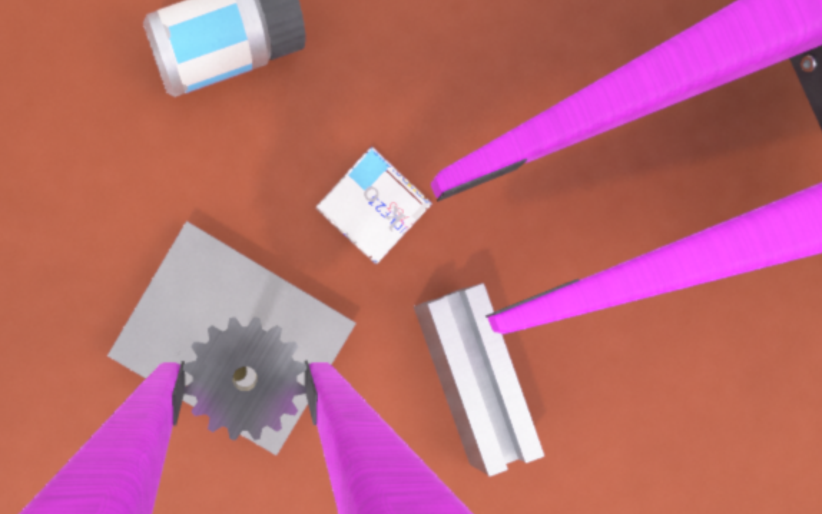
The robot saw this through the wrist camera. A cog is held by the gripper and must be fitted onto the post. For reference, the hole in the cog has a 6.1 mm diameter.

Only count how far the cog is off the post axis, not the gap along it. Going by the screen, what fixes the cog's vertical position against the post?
Bring it higher
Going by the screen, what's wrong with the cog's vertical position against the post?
It's low
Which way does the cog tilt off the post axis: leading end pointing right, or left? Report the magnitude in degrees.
left, 0.1 degrees
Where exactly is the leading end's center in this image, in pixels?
(244, 375)
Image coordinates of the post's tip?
(237, 371)
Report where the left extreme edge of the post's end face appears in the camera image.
(226, 371)
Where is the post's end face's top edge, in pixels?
(237, 361)
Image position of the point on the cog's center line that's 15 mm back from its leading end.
(244, 378)
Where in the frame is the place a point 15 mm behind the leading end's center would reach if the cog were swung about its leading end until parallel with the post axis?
(244, 379)
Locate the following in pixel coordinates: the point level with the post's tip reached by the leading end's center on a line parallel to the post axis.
(244, 374)
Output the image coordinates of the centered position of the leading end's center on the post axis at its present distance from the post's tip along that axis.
(236, 372)
